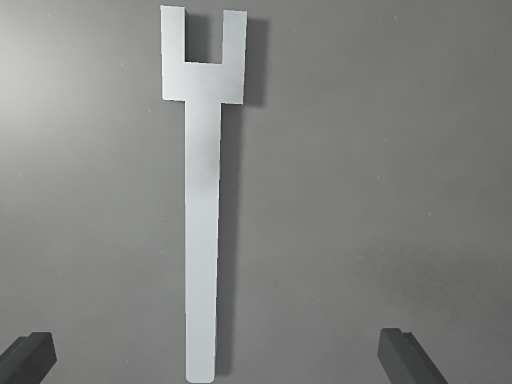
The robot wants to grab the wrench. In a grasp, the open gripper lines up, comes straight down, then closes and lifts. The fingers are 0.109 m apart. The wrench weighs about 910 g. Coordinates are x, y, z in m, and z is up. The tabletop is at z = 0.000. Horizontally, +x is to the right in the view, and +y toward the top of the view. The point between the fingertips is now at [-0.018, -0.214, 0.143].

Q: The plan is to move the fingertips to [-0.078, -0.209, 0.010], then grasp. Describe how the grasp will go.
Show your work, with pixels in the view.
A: Open fingertips: [81, 209] and [227, 208]
Their height above the table: 0.010 m
Way in: clear.
The fingers overlap it by 0.005 m from their tips.
Width at the pads: 0.024 m
Once gripped, the pads press on it head-on.
Weight: about 910 g
Center of mass: [203, 206], 0.001 m horizontally from the middle of where it's gripped
The pads can hold that.
Answer: It's held firmly, and lifts cleanly.

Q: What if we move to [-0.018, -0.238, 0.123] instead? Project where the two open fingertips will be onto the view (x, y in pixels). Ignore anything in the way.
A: [94, 357] and [352, 354]

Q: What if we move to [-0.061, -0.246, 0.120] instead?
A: [0, 370] and [253, 366]

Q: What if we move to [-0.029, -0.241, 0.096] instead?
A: [99, 323] and [314, 320]

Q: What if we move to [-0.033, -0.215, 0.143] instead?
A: [10, 349] and [335, 345]

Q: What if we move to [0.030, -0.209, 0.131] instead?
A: [205, 309] and [493, 306]
